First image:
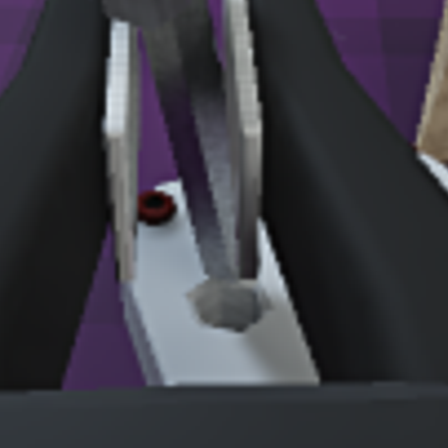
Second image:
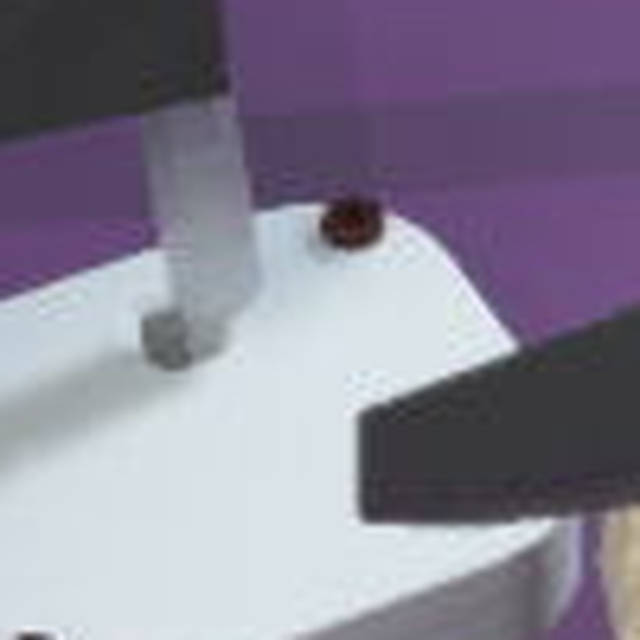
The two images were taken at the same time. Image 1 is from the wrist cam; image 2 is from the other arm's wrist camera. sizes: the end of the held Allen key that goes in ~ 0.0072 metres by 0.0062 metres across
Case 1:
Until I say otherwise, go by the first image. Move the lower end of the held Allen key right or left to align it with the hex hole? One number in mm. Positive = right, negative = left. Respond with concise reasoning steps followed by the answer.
Tip at [233, 261], hex hole at [229, 302]
Gap along the axis ≈ 3.1 mm
Pushed straight in, it lands at [233, 280]
Its miss has a component of 4.1 px right
Scale that way ≈ 9.29 px/mm
Offset = 4.1 / 9.29 = 0.4 mm
So: -0.4

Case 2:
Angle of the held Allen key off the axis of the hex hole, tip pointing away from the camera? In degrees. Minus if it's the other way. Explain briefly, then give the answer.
If it were straight, the held Allen key would be seen about 45° from end-on
It's seen about 43° from end-on
Its back end leans 45 - 43 = 2° closer to the camera, so its tip points farther from the camera
So: 2

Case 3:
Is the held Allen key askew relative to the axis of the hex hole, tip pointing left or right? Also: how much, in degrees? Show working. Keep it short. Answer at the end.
Tip at [233, 261]
30 mm back along its center line: [183, 50]
If it were straight, that would be at [233, 37]
The difference has a component of 50.1 px left
At about 10.74 px/mm, that's 50.1 / 10.74 = 4.7 mm
Its back end leans asin(4.7 / 30) = 9° that way, so its tip points right
So: 9 degrees right

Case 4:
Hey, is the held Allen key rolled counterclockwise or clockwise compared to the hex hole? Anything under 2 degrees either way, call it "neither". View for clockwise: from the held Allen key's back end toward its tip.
clockwise

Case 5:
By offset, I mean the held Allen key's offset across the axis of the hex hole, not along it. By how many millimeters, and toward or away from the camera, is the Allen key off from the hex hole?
3.3 mm away from the camera.

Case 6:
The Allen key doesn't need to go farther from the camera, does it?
No, it doesn't.

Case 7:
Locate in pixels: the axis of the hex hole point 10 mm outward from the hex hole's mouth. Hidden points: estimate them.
[229, 237]

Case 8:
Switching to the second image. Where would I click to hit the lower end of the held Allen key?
[219, 297]

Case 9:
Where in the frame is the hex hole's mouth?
[178, 328]

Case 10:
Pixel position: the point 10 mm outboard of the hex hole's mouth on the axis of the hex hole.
[167, 230]

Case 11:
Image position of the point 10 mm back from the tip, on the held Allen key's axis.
[199, 185]

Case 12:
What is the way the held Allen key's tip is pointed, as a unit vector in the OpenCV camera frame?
[0.10, 0.72, 0.69]

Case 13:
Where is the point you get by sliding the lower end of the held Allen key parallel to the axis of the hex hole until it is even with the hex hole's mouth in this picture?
[222, 327]
